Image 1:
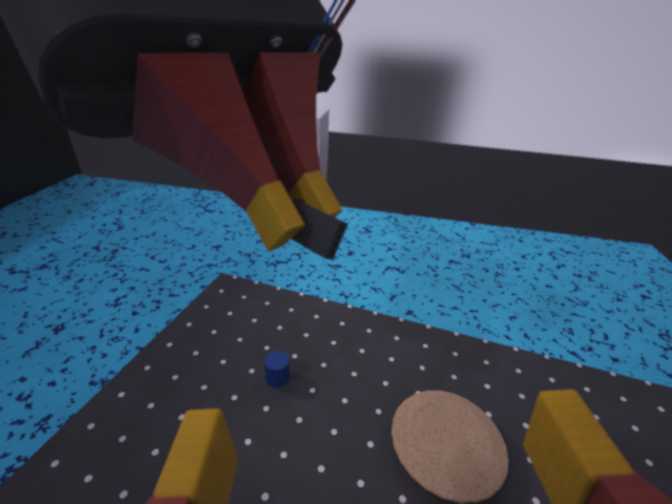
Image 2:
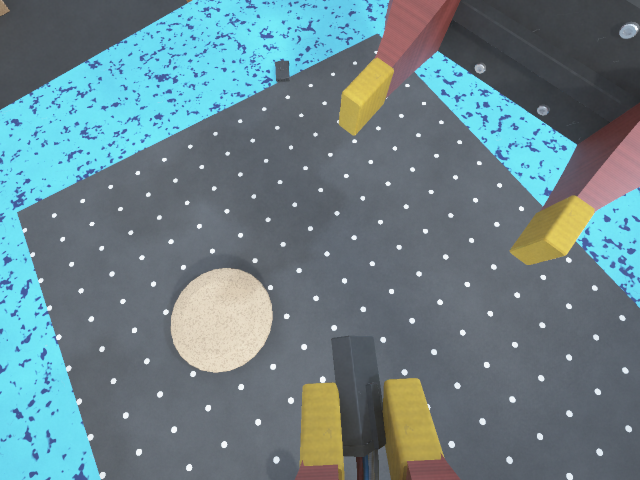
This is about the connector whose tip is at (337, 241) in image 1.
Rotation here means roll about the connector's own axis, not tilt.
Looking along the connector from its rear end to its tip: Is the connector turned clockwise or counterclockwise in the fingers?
Counterclockwise
